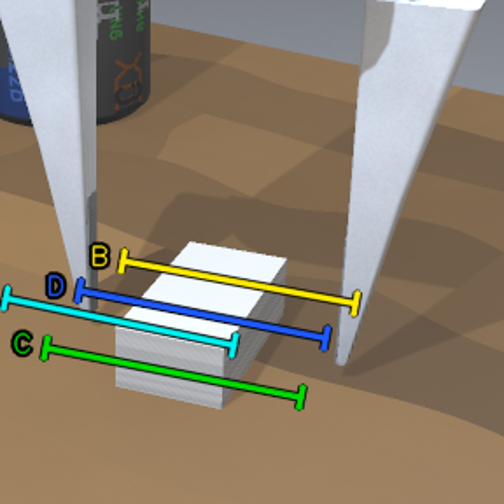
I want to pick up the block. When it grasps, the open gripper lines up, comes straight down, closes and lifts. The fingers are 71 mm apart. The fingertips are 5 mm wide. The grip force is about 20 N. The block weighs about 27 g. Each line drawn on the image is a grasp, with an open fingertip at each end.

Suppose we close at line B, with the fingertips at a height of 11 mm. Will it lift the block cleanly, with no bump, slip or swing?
Yes.
